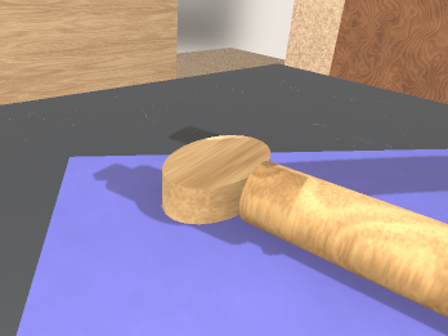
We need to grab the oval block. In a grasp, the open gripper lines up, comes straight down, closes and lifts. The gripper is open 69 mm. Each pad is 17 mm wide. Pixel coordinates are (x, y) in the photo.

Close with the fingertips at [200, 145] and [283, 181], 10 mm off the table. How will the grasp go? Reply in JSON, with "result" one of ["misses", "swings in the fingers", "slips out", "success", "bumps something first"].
{"result": "success"}
